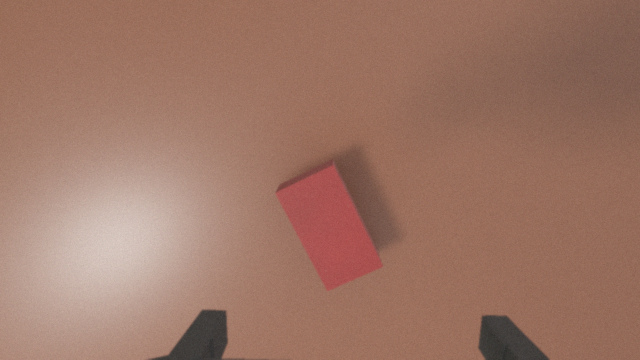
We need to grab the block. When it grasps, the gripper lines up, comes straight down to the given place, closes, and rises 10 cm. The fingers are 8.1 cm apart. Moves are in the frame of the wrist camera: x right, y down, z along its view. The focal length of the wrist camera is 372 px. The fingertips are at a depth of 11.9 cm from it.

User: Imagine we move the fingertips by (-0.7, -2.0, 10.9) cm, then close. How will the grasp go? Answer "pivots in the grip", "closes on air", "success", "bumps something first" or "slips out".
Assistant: success
